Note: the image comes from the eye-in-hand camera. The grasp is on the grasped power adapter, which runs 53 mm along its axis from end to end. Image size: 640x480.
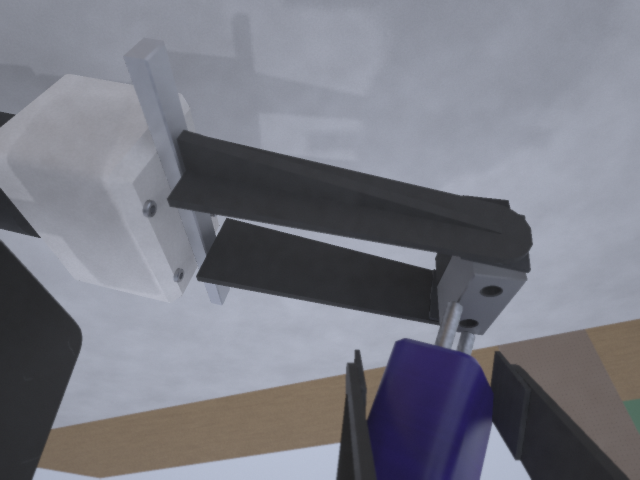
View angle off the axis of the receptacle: 61°
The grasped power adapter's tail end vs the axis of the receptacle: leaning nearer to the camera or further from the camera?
Further
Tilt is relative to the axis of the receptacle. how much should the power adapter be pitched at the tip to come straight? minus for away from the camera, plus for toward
-3°
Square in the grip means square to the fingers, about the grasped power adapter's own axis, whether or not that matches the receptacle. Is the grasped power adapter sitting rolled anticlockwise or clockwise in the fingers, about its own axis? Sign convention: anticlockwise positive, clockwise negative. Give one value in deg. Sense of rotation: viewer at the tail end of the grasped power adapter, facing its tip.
29
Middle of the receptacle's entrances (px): (479, 308)
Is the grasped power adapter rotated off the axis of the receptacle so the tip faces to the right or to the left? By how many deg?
20° right
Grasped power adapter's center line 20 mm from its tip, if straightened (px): (470, 387)
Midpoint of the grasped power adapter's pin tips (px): (462, 319)
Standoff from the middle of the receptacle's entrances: 0.8 mm
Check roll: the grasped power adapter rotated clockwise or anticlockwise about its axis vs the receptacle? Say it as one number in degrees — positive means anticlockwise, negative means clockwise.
28
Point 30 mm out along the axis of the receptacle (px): (495, 419)
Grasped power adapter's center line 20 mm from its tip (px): (443, 384)
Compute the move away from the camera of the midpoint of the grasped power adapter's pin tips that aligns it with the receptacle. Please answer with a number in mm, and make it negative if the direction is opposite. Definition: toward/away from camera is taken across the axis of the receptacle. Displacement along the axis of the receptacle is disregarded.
-4.7
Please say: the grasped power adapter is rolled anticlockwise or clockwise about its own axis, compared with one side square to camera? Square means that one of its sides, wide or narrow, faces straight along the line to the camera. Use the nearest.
Anticlockwise
